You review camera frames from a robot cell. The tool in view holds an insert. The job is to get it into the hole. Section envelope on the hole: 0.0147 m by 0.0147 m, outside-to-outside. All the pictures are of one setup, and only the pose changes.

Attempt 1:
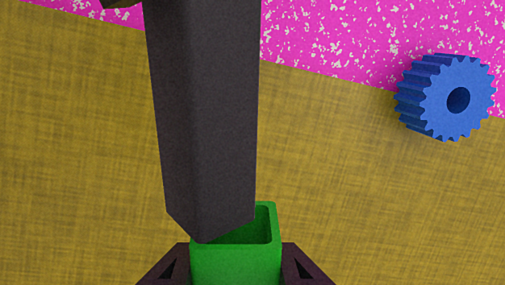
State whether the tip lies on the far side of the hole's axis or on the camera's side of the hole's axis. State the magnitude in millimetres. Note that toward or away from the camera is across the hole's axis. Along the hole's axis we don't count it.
0.6 mm to the far side
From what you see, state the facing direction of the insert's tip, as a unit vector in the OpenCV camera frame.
[0.00, 0.81, 0.59]

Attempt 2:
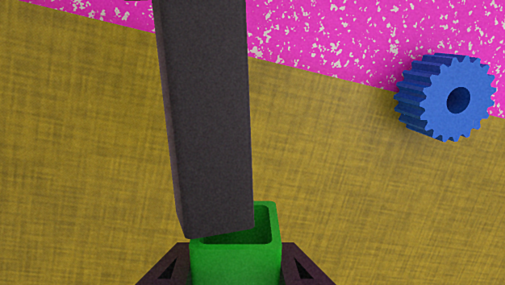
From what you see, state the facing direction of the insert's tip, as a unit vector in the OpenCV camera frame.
[0.05, 0.92, 0.40]

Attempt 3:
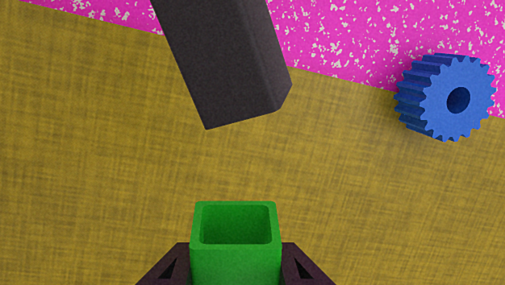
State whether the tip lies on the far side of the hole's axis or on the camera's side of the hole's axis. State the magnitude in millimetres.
0.8 mm to the camera's side
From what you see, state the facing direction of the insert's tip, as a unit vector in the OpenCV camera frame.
[0.36, 0.83, 0.42]

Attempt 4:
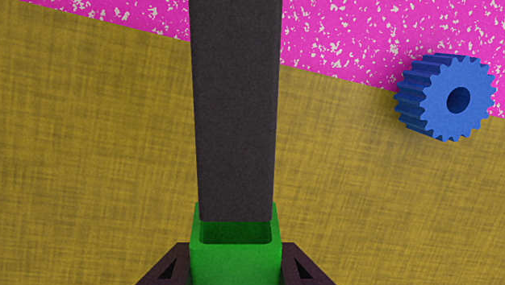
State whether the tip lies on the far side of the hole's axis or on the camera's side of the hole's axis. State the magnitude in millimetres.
0.0 mm
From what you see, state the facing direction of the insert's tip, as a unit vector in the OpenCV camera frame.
[0.00, 0.86, 0.51]

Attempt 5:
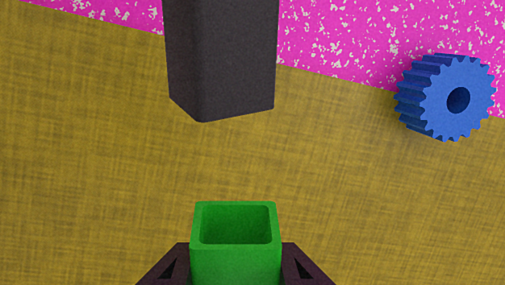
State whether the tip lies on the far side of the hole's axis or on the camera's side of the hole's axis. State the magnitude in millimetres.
3.9 mm to the camera's side
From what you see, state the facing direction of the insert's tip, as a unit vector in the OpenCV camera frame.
[0.00, 0.85, 0.53]

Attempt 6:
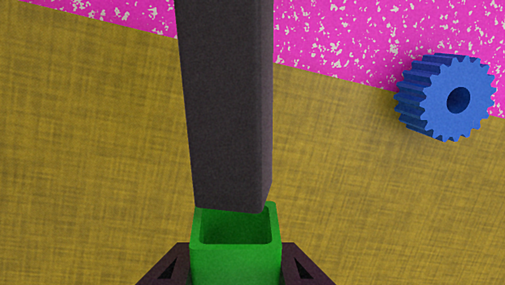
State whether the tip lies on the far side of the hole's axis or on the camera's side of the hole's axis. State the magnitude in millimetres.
4.3 mm to the far side
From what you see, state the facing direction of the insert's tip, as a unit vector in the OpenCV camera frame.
[0.04, 0.84, 0.53]
